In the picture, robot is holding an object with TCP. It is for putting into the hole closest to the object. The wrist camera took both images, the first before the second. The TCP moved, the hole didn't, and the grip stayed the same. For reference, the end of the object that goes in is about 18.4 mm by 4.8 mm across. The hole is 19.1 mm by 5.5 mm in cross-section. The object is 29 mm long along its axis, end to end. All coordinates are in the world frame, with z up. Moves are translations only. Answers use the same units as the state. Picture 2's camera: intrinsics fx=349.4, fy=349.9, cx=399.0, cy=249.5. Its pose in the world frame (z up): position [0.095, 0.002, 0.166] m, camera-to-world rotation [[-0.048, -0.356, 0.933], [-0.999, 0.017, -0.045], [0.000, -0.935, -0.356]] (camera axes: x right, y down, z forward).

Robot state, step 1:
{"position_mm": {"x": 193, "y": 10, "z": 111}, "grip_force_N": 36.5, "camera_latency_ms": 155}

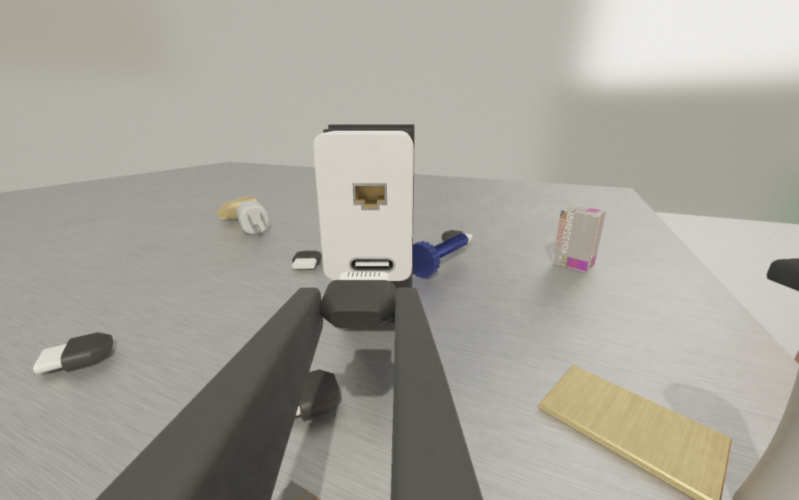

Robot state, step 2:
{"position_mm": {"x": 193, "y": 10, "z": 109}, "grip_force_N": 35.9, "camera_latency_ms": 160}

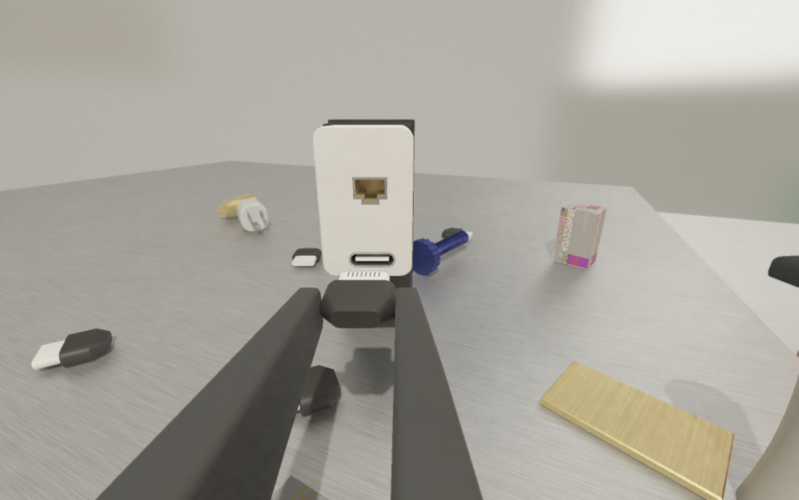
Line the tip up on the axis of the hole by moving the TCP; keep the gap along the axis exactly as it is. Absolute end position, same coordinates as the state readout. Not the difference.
{"x": 193, "y": 9, "z": 105}
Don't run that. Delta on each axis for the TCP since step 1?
{"x": 0, "y": 0, "z": -2}
